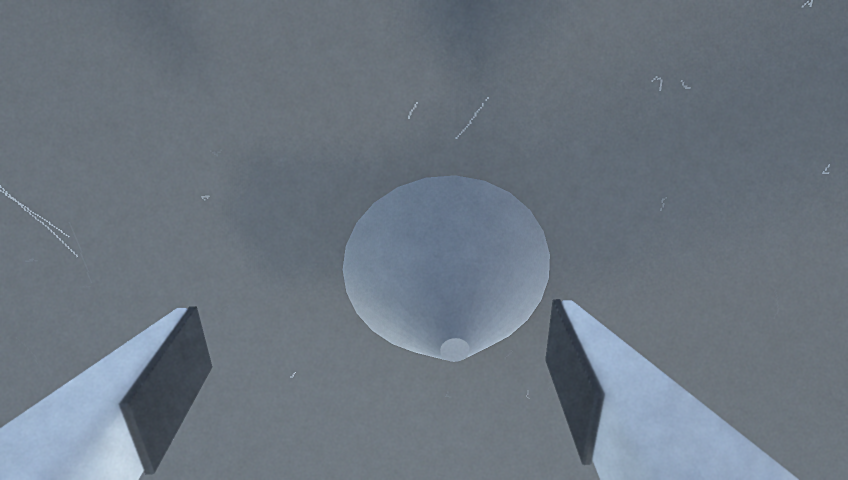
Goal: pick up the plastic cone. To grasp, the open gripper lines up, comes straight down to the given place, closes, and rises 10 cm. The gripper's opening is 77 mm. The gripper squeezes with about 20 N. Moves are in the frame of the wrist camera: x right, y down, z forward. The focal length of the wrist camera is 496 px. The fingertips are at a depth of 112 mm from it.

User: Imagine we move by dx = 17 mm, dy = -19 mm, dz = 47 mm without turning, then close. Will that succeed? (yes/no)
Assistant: no

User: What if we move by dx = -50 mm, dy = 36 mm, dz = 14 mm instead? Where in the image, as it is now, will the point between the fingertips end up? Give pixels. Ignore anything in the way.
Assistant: (187, 463)

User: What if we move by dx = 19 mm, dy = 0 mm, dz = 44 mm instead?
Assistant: (450, 306)

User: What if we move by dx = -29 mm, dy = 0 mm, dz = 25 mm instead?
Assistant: (280, 316)
